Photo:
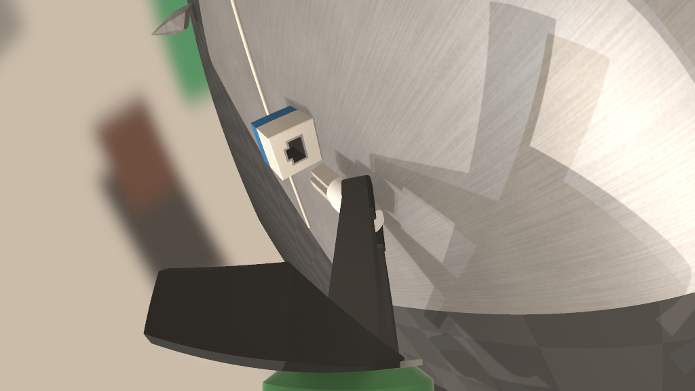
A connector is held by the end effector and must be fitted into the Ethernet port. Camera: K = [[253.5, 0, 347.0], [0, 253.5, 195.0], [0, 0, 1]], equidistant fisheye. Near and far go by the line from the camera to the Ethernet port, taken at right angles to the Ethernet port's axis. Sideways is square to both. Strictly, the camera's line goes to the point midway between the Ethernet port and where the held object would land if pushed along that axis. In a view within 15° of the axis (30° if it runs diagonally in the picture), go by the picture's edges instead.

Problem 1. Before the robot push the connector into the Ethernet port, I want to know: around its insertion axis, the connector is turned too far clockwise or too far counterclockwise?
Too far counterclockwise
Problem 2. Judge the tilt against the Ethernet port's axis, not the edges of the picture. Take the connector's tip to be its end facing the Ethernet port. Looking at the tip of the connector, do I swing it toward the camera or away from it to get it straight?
Away
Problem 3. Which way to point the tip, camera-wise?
Away from the camera.
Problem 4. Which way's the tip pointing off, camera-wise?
Toward the camera.
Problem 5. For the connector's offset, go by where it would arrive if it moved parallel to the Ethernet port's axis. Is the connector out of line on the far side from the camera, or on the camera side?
On the far side from the camera, 6.8 mm.
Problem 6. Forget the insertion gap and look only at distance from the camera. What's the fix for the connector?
Move it toward the camera.
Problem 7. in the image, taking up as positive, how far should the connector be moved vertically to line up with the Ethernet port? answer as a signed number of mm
+2.2 mm
